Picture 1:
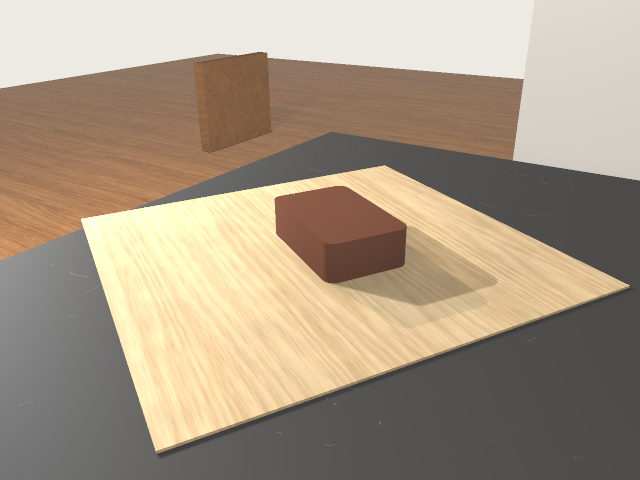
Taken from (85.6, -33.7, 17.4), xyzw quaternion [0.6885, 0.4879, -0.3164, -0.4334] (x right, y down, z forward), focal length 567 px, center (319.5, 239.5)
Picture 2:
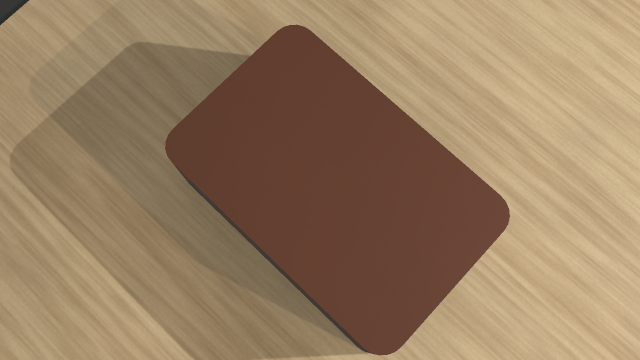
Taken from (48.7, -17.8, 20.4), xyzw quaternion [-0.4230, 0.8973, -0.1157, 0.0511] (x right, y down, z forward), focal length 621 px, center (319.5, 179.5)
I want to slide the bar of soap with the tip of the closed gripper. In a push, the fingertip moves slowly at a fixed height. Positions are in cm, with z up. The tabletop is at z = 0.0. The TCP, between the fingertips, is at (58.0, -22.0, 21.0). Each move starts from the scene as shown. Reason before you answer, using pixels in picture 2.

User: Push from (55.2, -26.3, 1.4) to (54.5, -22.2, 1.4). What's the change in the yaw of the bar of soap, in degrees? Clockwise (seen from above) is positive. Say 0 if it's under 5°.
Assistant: Center of mass: (334, 189)
Path: (388, 22) to (308, 108)
Looking along the push, its line passes 2.4 cm right of the center of mass.
Pushing on the right turns it counterclockwise.
Answer: -21

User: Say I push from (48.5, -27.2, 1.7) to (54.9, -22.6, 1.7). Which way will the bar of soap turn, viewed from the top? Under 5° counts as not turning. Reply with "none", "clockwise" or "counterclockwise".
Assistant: Center of mass: (334, 189)
Path: (549, 150) to (310, 90)
Looking along the push, its line passes 2.9 cm right of the center of mass.
Pushing on the right turns it counterclockwise.
Answer: counterclockwise

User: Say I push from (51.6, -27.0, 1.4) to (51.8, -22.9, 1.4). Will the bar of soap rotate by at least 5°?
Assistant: Center of mass: (334, 189)
Path: (474, 86) to (377, 158)
Looking along the push, its line passes 0.1 cm left of the center of mass.
That leaves almost no lever to turn it.
Answer: No
